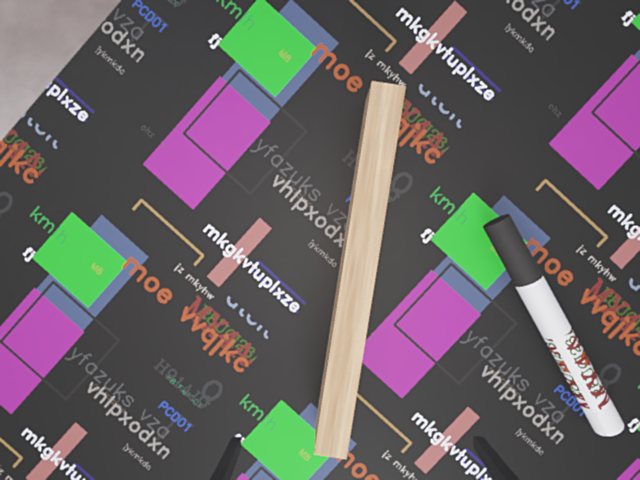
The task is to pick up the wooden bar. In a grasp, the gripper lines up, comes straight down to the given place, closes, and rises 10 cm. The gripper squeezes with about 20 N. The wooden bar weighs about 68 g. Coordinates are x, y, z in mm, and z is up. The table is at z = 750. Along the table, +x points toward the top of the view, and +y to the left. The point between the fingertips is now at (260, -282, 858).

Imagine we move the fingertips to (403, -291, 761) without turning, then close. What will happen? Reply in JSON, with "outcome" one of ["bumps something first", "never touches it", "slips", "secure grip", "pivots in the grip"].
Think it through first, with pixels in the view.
Open fingertips: (291, 103) and (430, 101)
Their height above the table: 11 mm
Way in: clear.
The fingers overlap it by 21 mm from their tips.
Width at the pads: 17 mm
Once gripped, the pads press on it about 5° from head-on.
Weight: about 68 g
Center of mass: (356, 270), 98 mm horizontally from the middle of where it's gripped
The pads can hold that.
Answer: {"outcome": "secure grip"}

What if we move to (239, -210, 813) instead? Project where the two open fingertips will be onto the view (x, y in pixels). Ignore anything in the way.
(107, 429) and (278, 429)

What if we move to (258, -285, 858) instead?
(249, 446) and (480, 445)
